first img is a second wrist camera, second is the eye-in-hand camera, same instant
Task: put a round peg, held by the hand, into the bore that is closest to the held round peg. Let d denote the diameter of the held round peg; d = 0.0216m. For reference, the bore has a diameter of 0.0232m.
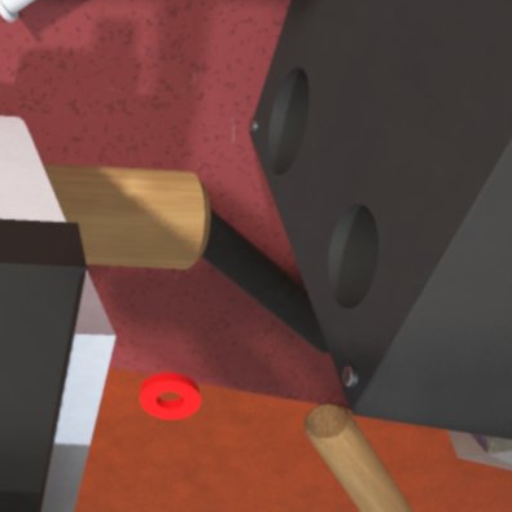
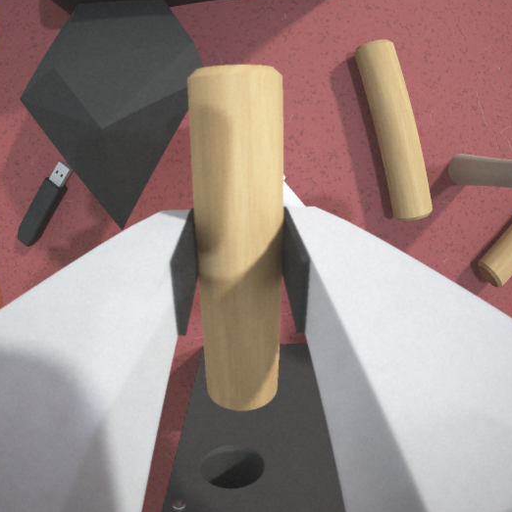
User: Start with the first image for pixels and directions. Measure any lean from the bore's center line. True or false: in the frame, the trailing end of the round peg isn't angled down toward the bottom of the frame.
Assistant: False

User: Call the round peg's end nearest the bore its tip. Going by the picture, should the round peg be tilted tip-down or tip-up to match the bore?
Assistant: tip-down

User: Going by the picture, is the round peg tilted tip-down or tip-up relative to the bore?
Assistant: tip-up

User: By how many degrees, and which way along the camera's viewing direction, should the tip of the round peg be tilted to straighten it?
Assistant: 8° toward the camera

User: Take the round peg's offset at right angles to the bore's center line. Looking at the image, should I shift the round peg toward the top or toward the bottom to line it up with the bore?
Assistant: Shift it toward the bottom of the image.

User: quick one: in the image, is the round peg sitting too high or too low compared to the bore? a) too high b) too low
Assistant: a

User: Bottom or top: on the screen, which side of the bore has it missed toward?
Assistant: top

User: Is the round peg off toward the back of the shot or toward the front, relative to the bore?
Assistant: Toward the front

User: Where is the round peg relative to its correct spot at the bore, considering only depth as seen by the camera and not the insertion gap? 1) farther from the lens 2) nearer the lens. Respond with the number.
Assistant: 2

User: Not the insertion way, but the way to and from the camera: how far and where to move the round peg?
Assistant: 3 mm farther from the camera
